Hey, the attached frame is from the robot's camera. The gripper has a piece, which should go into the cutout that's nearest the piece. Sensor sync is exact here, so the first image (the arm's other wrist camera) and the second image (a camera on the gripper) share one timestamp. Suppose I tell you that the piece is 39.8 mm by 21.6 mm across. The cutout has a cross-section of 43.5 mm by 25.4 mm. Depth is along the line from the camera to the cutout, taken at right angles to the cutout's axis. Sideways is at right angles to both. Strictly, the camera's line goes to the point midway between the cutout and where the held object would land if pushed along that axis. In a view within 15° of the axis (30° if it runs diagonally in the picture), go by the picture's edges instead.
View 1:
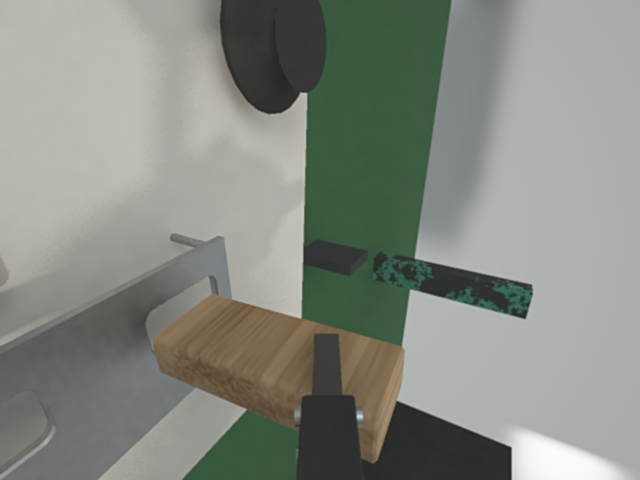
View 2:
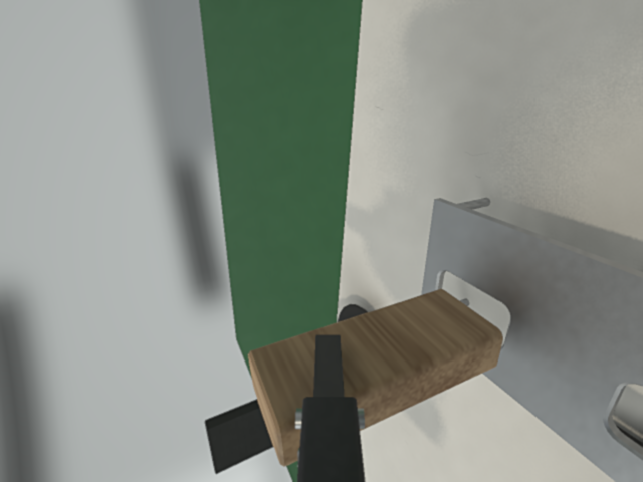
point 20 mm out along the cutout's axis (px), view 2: (438,319)
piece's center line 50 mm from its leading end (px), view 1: (276,360)
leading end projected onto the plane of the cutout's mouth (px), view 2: (482,317)
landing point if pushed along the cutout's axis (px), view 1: (172,323)
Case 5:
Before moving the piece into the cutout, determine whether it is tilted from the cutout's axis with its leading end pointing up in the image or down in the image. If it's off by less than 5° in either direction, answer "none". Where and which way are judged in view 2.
none
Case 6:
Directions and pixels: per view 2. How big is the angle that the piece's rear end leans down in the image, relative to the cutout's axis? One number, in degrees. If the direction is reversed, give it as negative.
-1
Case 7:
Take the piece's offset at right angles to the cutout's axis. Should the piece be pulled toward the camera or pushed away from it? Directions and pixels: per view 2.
pushed
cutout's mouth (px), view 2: (467,308)
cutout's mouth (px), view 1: (187,313)
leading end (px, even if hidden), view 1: (188,330)
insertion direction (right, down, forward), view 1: [-0.88, -0.19, 0.43]
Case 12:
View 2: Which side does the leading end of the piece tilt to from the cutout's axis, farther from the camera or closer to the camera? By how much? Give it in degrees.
closer, 3°
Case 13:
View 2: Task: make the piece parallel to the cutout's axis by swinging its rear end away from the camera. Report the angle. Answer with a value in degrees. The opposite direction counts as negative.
-3
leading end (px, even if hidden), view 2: (466,324)
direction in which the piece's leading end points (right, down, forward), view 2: [0.91, -0.20, 0.38]
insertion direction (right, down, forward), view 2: [0.88, -0.19, 0.43]
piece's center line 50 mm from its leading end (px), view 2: (377,359)
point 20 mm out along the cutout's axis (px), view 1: (215,324)
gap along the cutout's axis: 11.4 mm
